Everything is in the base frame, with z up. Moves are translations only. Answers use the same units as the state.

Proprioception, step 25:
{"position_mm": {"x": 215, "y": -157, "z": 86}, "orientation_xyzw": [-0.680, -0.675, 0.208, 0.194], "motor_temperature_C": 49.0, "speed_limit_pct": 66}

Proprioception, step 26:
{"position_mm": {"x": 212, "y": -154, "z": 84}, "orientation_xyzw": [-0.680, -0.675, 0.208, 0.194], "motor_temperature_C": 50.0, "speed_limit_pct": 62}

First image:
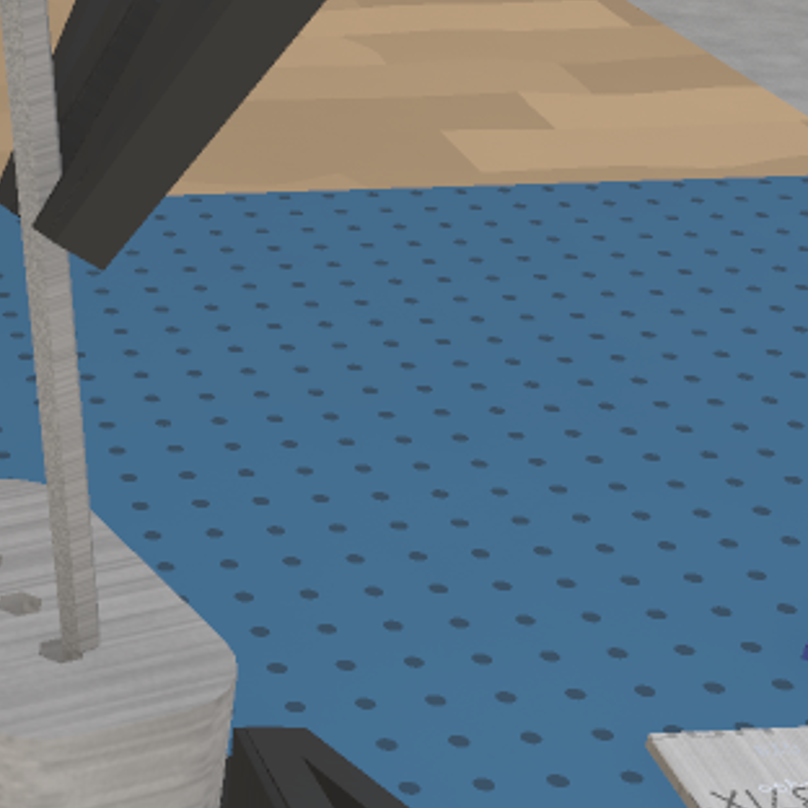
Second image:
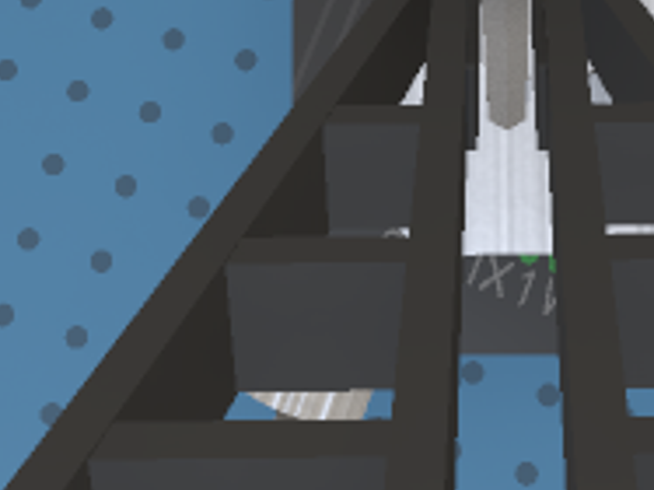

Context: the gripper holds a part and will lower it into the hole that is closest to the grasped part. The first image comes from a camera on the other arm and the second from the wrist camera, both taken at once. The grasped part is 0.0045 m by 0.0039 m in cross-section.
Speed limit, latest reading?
62%
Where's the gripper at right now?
{"x": 212, "y": -154, "z": 84}
